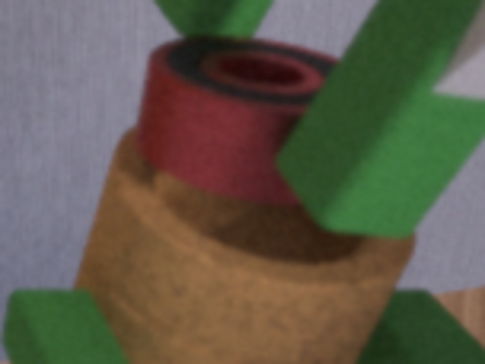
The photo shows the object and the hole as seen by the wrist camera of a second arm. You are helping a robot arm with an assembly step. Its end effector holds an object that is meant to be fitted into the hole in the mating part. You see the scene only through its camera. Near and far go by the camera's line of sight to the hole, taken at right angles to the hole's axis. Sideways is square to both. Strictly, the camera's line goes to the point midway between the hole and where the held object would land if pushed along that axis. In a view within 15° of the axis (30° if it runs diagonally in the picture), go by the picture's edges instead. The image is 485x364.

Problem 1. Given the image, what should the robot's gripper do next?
Swing the object's back end 7 degrees right and 9 degrees closer to the camera, pivoting on its leading end. Move the object 2.5 mm right and 2.4 mm farther from the camera. Then guide it straight in.
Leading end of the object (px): [241, 154]
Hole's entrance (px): [258, 187]
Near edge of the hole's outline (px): [237, 244]
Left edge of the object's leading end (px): [136, 130]
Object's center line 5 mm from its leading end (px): [252, 108]
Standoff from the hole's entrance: 4.8 mm
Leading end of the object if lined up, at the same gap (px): [273, 151]
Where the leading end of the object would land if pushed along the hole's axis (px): [227, 191]
